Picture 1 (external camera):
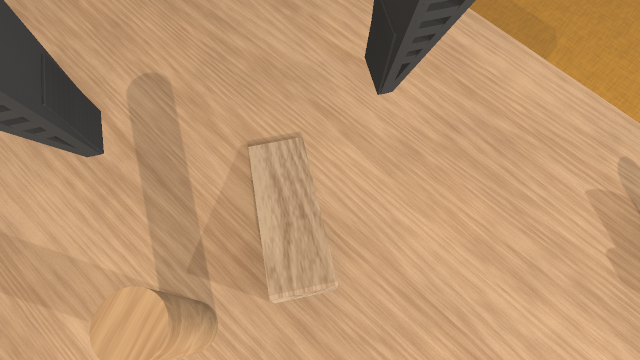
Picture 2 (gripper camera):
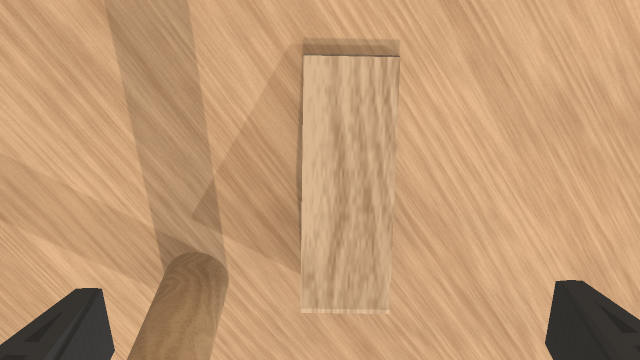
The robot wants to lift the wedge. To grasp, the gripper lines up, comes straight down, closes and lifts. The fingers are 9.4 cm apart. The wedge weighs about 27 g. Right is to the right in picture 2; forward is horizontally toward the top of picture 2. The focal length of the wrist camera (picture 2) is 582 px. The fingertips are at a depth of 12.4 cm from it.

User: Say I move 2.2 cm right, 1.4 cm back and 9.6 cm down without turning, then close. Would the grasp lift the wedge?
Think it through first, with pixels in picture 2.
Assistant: Open fingertips: (259, 187) and (511, 183)
Their height above the table: 0.9 cm
Way in: clear.
The fingers overlap it by 0.7 cm from their tips.
Width at the pads: 3.5 cm
Once gripped, the pads press on it about 5° from head-on.
Weight: about 27 g
Center of mass: (346, 213), 1.2 cm horizontally from the middle of where it's gripped
The pads can hold that.
Answer: Yes.

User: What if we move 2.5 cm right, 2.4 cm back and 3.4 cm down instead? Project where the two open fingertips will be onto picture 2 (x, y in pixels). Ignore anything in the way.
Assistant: (247, 311) and (580, 306)

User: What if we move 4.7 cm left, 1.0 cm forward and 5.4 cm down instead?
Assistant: (5, 173) and (327, 167)
